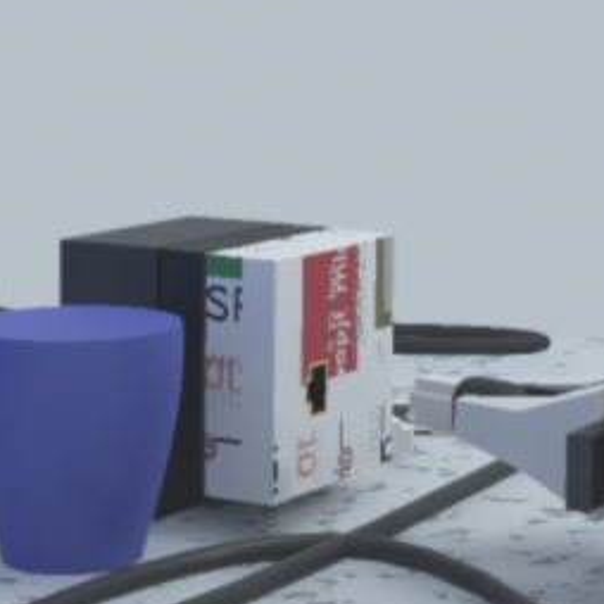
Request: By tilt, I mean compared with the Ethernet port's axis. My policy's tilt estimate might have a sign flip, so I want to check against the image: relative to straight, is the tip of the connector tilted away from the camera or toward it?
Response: The tip is tilted away from the camera.

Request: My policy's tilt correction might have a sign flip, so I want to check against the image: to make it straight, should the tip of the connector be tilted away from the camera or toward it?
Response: The tip should be tilted toward the camera.
